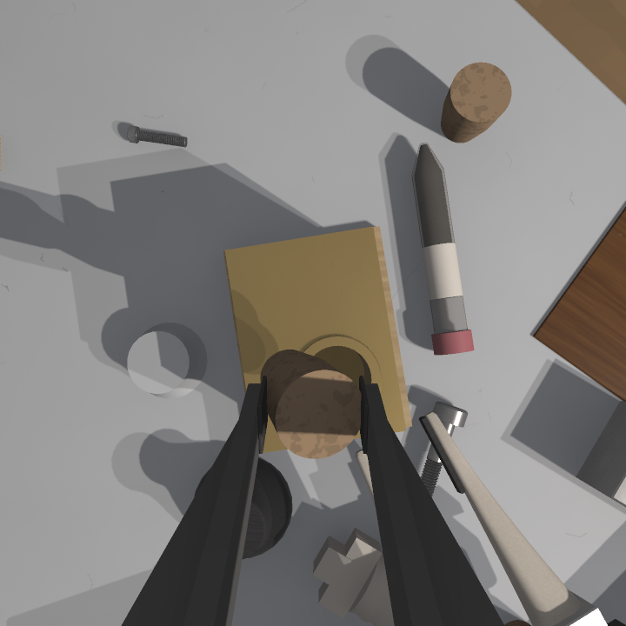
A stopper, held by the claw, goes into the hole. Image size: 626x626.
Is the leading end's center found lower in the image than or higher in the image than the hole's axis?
Higher
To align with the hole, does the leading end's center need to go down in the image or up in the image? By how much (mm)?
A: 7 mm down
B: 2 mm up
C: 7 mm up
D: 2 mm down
D
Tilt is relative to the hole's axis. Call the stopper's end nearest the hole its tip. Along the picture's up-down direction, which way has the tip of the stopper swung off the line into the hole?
Upward
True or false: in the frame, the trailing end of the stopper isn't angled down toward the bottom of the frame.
False
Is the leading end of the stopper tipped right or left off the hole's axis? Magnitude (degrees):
Left, 18°
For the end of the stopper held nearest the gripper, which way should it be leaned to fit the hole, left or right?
left
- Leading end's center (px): (287, 376)
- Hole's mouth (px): (337, 379)
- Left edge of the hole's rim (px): (303, 379)
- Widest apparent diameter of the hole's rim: 68 px
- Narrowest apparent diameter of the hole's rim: 67 px
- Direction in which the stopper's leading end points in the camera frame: [-0.30, -0.19, 0.94]
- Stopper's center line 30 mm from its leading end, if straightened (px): (280, 385)
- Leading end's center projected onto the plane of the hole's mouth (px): (290, 373)
